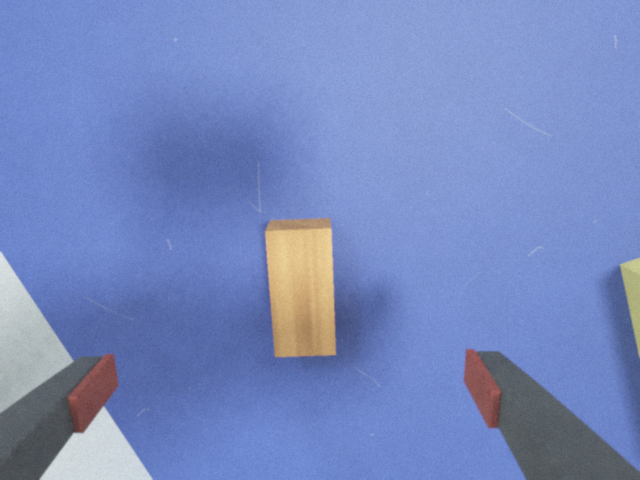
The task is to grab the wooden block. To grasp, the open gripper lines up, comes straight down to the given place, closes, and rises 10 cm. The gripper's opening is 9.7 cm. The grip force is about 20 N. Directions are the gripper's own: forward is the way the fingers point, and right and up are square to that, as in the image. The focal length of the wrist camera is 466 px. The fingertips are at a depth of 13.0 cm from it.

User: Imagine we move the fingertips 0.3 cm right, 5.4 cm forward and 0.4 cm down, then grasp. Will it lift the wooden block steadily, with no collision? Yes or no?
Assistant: No
